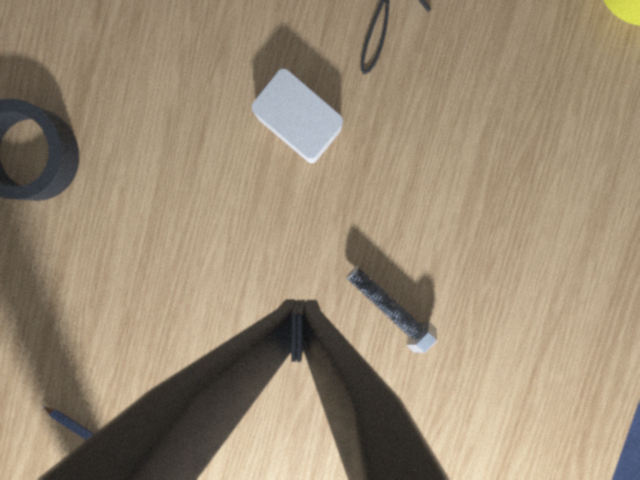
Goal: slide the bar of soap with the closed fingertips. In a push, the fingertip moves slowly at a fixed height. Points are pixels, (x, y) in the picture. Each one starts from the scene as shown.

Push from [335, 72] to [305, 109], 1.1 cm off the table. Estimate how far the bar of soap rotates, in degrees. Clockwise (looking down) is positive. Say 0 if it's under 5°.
0

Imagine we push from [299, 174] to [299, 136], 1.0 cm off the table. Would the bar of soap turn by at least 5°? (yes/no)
yes

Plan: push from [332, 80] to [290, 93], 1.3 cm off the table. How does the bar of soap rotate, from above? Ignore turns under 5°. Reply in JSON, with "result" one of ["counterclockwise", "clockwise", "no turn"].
{"result": "counterclockwise"}

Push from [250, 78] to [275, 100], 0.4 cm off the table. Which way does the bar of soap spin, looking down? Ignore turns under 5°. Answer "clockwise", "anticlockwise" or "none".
none

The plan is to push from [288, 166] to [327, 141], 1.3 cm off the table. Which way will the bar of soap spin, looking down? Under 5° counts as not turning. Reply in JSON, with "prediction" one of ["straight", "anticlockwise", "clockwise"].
{"prediction": "anticlockwise"}

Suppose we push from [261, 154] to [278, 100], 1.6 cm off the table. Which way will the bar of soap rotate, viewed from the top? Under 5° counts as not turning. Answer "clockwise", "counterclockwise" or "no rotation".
clockwise

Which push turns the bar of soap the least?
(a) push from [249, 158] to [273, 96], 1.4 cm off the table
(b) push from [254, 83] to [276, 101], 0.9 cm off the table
(b)

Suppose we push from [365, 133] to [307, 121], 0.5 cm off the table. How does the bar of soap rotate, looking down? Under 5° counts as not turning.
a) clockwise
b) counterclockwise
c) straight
c

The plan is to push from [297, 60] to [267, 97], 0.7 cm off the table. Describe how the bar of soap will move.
It slides, and turns counterclockwise by about 35° (seen from above).

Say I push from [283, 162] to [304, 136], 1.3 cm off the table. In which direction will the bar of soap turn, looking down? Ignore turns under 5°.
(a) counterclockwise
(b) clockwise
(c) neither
a
